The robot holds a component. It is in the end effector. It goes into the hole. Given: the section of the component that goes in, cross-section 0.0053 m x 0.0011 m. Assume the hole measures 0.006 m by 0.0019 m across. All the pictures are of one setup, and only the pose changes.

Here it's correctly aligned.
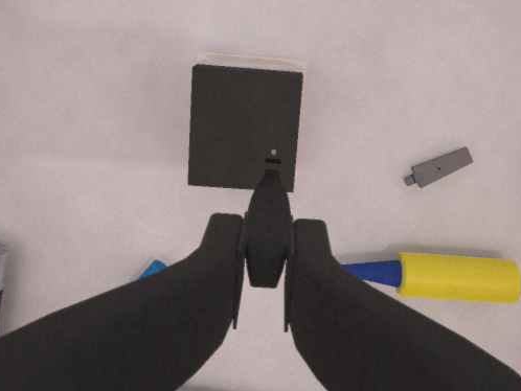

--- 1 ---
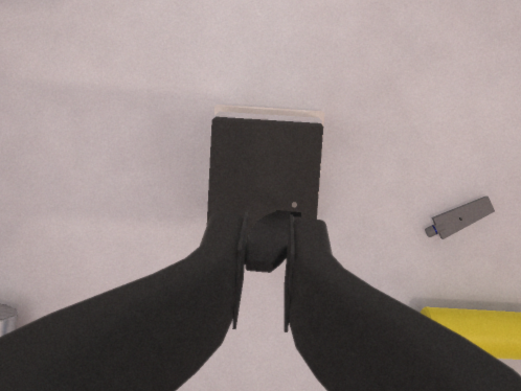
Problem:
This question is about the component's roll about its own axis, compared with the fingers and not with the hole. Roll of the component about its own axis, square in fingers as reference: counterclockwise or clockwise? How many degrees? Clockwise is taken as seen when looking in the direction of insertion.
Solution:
0°
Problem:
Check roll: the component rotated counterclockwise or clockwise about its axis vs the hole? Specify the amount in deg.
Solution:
1° clockwise
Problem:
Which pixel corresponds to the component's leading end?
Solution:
(284,211)
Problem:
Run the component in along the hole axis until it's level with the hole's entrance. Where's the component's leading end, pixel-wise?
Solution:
(283,207)
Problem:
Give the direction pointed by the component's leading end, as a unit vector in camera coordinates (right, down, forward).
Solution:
[0.03, 0.02, 1.00]
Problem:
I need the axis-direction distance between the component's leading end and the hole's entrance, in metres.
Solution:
0.0049

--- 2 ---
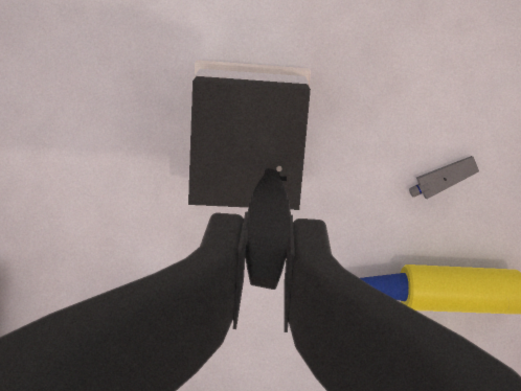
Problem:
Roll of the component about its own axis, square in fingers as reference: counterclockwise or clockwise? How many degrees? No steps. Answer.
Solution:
9° clockwise
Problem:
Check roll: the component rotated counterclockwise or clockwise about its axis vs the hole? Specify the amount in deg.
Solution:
9° clockwise
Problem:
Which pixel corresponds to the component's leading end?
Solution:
(272,170)
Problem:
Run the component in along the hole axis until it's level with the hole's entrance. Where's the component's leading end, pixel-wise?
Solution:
(272,169)
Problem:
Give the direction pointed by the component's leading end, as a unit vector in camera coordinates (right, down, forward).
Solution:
[-0.03, -0.21, 0.98]
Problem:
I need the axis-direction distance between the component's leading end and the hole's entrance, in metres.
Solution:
0.0010

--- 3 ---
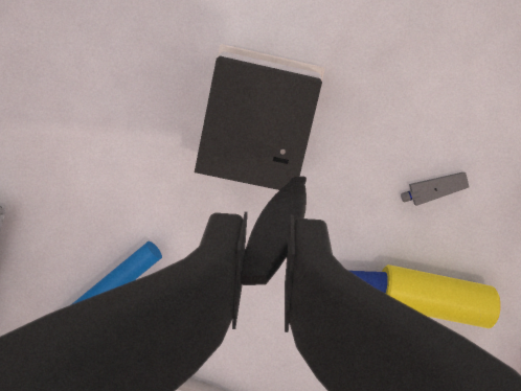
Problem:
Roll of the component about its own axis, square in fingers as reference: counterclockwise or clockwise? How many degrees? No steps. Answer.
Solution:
10° counterclockwise
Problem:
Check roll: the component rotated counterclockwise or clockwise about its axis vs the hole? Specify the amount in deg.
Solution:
18° counterclockwise
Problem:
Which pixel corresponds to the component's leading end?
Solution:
(300,177)
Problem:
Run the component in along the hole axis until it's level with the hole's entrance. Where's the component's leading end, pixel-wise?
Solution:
(298,163)
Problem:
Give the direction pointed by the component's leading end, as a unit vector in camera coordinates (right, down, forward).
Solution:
[0.12, -0.17, 0.98]
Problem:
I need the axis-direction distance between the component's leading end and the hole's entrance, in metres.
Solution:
0.0167

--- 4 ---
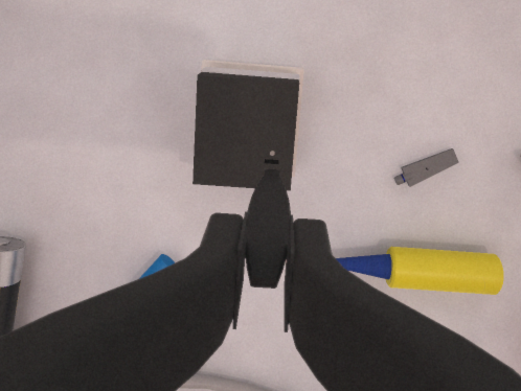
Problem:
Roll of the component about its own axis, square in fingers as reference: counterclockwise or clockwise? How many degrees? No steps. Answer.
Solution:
0°
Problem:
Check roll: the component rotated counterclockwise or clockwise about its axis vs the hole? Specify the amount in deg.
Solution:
0°
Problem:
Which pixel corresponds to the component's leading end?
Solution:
(272,170)
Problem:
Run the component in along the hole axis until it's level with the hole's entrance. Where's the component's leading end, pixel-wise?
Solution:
(273,150)
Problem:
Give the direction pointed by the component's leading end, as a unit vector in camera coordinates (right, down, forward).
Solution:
[-0.03, -0.21, 0.98]
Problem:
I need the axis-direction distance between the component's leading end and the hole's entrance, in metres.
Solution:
0.0270

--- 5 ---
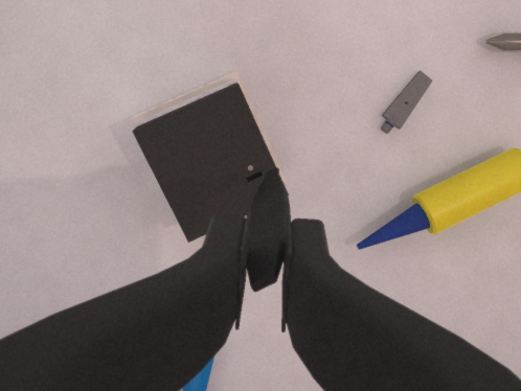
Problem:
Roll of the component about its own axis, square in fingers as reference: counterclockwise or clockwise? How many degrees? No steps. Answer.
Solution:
32° counterclockwise
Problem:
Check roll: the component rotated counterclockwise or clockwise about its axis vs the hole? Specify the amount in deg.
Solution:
4° counterclockwise
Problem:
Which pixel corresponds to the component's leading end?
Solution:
(272,170)
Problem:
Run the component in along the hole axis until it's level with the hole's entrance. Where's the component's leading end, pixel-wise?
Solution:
(270,166)
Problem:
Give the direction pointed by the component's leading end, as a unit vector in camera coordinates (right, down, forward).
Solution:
[-0.03, -0.21, 0.98]
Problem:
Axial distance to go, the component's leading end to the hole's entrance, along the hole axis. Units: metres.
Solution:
Hard to tell from nearly end-on: roughly 0.0020 to 0.0230 m. A side view would help.

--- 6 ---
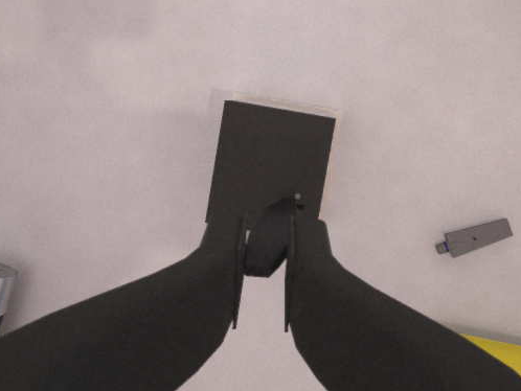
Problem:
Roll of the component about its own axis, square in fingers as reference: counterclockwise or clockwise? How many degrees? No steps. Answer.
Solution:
1° counterclockwise
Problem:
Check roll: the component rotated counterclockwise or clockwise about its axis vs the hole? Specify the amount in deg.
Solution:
6° counterclockwise
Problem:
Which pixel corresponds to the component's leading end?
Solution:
(289,198)
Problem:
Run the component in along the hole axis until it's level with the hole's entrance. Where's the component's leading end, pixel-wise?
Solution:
(289,198)
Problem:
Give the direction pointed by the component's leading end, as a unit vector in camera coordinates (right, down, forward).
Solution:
[0.06, -0.05, 1.00]
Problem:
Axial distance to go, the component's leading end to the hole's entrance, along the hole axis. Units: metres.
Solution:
Hard to tell from nearly end-on: roughly 0.0000 to 0.0170 m. A side view would help.

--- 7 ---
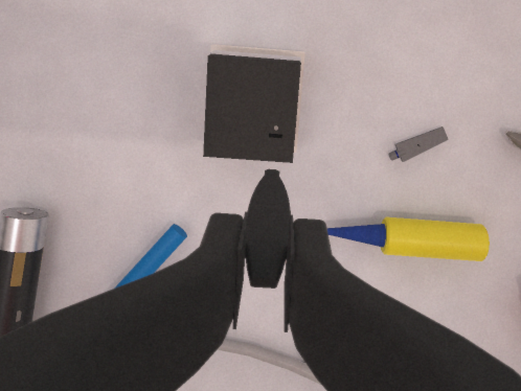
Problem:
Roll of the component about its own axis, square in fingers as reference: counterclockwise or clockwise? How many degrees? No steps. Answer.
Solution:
0°
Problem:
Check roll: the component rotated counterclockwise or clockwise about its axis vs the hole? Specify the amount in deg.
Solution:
0°
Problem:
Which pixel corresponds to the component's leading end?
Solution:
(272,170)
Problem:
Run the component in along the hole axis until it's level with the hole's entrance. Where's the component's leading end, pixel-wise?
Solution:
(274,138)
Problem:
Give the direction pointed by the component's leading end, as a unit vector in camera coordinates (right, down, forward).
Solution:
[-0.03, -0.21, 0.98]
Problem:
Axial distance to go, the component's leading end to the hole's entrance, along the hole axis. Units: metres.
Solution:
Hard to tell from nearly end-on: roughly 0.0440 to 0.0690 m. A side view would help.
